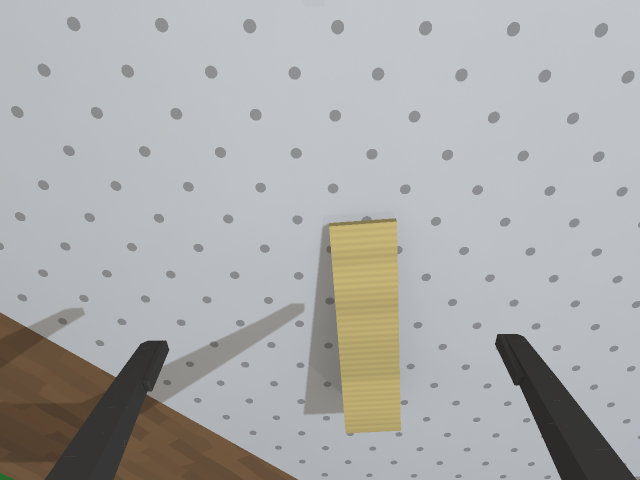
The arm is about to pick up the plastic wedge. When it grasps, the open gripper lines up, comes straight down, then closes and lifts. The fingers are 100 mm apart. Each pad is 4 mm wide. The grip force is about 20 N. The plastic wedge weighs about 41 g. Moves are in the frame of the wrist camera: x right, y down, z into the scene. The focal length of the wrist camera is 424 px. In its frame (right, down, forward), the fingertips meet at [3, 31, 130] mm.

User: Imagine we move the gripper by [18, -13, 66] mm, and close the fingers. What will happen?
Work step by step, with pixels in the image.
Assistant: Open fingertips: [259, 280] and [475, 275]
Their height above the table: 5 mm
Way in: clear.
The fingers overlap it by 4 mm from their tips.
Width at the pads: 28 mm
Once gripped, the pads press on it head-on.
Weight: about 41 g
Center of mass: [368, 352], 45 mm horizontally from the middle of where it's gripped
The pads can hold that.
Answer: It's held firmly, and lifts cleanly.
